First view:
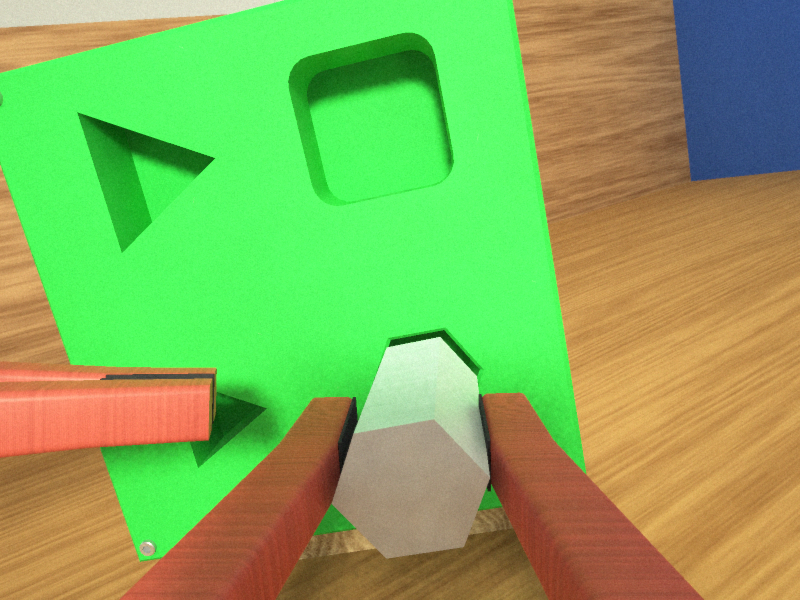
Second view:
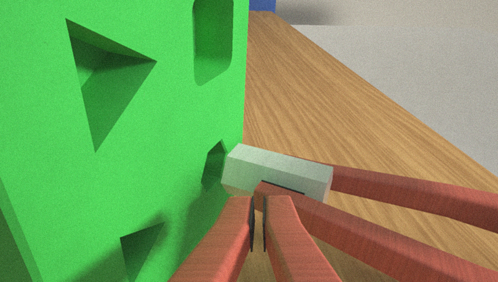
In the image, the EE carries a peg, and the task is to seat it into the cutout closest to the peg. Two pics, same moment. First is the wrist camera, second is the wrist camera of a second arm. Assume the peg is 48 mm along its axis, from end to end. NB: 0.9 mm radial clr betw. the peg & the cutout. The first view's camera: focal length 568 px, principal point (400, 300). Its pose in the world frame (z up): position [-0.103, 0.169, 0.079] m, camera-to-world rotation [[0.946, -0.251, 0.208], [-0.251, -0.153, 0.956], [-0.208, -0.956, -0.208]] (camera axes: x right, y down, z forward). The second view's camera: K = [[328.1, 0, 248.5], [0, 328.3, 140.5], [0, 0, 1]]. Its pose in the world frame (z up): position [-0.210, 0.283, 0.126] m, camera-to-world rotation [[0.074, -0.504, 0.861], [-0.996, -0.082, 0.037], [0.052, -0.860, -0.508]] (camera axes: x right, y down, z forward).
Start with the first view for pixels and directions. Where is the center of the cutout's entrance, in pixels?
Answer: (426, 380)
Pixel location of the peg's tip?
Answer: (423, 386)
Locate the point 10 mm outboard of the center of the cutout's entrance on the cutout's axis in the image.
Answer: (425, 394)
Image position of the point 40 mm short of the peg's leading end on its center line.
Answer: (412, 467)
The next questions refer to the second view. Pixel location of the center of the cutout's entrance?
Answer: (215, 166)
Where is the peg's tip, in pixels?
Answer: (233, 168)
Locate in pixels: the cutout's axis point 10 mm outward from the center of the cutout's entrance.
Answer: (232, 171)
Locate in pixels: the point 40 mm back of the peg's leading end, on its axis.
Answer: (309, 190)
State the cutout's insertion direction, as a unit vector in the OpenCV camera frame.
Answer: [-0.92, -0.24, 0.31]
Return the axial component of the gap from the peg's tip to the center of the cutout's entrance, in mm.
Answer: 10.2 mm
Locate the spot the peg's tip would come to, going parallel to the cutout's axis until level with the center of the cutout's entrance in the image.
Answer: (215, 163)
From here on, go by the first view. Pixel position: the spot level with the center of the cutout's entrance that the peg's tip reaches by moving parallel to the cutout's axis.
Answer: (424, 371)
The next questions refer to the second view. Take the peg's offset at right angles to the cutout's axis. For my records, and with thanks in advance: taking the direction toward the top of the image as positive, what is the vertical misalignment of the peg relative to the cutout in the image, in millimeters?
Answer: +1.8 mm
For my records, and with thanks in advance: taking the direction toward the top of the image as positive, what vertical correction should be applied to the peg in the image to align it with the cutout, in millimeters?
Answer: -1.8 mm
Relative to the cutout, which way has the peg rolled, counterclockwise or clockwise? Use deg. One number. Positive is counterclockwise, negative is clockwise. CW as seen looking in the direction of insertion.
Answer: 1.1
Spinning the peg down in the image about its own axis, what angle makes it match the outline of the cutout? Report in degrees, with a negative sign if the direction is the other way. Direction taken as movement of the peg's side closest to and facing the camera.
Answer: -1.1
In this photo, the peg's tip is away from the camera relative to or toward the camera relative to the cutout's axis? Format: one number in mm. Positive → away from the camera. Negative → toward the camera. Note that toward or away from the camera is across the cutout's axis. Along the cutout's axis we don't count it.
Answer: -1.5
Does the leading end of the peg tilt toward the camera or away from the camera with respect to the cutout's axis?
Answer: away
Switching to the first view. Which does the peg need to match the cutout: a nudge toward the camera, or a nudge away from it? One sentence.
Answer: It needs a nudge away from the camera.
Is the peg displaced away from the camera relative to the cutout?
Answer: No
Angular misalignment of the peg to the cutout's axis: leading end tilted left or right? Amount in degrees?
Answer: right, 1.5°
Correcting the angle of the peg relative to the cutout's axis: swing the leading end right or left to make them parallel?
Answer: left
